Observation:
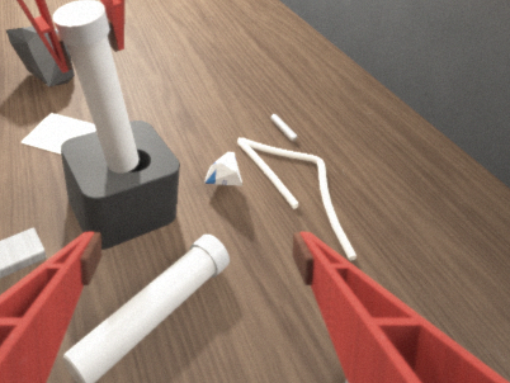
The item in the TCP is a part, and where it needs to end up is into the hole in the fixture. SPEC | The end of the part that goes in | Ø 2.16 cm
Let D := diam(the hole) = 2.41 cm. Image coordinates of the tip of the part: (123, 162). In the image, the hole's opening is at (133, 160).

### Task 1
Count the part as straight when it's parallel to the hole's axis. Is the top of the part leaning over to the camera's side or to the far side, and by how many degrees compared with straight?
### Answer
To the camera's side, 4 degrees.
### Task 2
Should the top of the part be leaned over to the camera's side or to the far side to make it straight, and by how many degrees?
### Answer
To the far side, 4 degrees.
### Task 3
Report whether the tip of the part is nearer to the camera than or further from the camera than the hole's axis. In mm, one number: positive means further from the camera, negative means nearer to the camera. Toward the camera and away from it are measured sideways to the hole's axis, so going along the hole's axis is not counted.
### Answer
-4
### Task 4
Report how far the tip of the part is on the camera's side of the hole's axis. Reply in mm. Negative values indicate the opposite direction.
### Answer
+4
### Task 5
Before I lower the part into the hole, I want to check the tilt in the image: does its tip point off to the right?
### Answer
Yes
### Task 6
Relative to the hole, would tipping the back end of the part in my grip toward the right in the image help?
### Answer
Yes
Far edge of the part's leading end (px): (123, 152)
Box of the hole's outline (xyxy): [116, 148, 151, 172]
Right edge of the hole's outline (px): (151, 159)
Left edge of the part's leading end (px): (109, 164)
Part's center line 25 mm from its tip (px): (115, 136)
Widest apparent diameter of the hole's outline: 35 px
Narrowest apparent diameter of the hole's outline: 23 px
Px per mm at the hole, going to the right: 1.4
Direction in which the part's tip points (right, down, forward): [0.08, 0.72, 0.69]
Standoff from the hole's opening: 2 mm
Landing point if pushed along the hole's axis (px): (123, 164)
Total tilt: 10 degrees
